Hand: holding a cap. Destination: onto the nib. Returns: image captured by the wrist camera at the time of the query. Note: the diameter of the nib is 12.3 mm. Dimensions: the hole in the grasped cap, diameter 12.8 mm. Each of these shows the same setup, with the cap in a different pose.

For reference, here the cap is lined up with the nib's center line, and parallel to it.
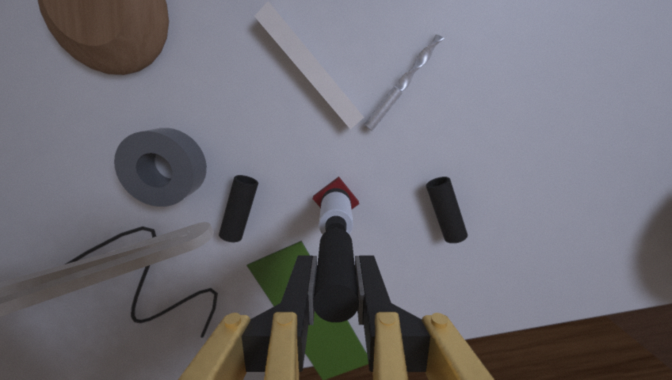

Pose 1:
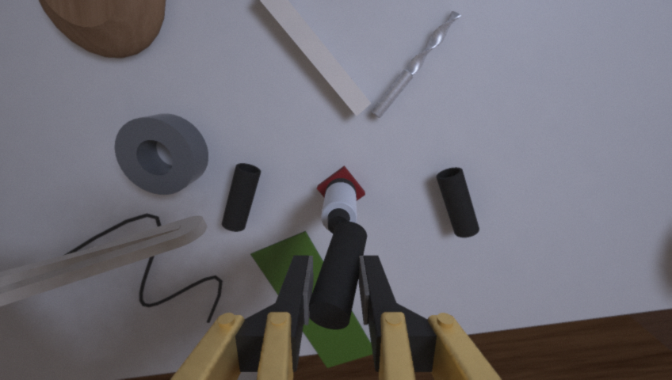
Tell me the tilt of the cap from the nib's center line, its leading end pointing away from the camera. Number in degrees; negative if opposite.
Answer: -13
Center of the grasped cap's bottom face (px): (350, 233)

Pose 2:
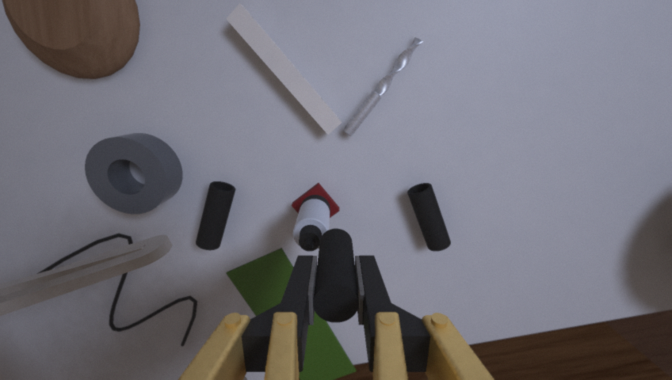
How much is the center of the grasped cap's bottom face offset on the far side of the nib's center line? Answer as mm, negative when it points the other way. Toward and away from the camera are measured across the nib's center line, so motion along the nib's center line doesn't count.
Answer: -4.0
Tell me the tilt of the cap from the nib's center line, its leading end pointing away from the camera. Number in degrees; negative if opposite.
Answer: 0
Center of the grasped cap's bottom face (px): (335, 242)

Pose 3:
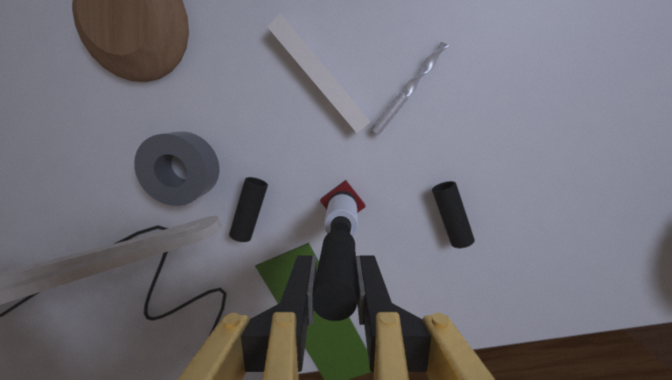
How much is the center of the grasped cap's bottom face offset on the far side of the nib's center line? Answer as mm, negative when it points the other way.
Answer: 0.0
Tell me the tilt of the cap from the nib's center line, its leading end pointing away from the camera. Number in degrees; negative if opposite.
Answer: 0
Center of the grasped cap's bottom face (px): (339, 244)

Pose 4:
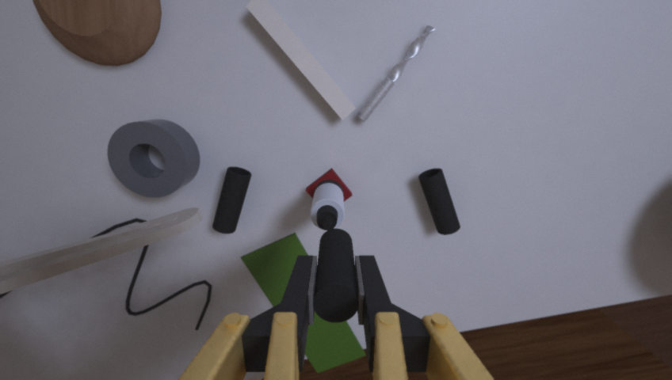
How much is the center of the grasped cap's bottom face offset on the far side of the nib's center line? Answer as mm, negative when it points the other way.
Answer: 5.1
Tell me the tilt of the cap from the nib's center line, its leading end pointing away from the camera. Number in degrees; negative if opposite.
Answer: 0
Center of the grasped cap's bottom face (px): (335, 242)
